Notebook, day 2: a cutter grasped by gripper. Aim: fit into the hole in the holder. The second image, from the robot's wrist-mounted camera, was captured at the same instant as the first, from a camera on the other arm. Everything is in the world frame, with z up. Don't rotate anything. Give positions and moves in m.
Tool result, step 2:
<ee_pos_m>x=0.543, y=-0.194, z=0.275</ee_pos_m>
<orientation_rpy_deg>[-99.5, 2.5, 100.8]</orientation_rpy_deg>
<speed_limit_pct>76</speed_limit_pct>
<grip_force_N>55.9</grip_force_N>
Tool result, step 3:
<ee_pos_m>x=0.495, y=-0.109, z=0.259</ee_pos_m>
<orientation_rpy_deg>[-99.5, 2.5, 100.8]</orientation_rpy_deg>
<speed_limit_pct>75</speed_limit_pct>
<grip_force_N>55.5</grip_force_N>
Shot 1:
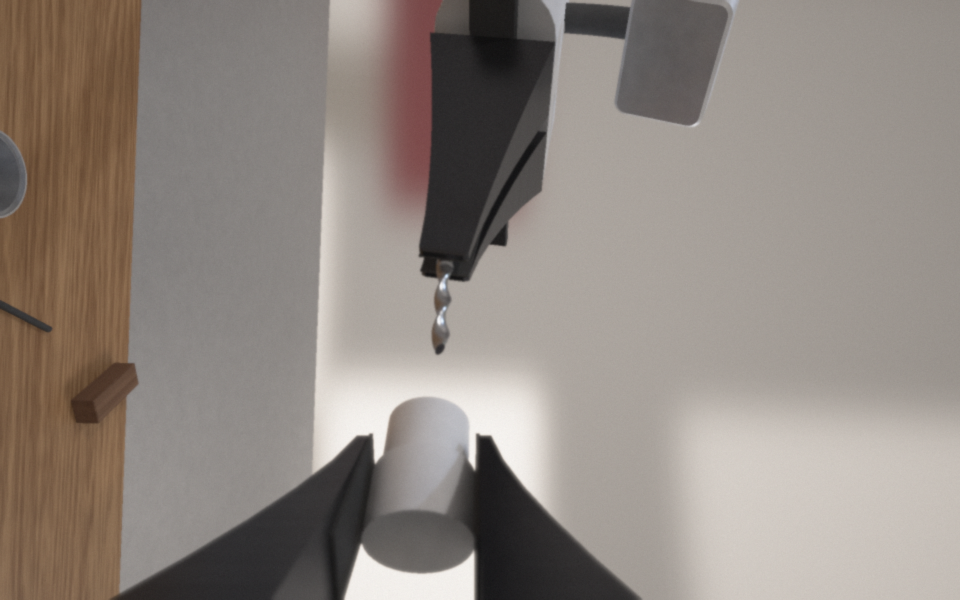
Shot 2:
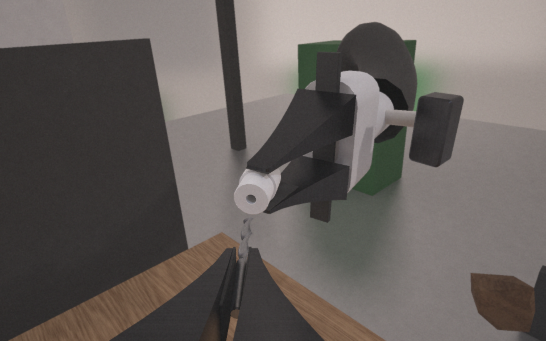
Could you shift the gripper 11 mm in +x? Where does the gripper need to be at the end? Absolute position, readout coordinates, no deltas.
x=0.506, y=-0.109, z=0.259
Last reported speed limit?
75%
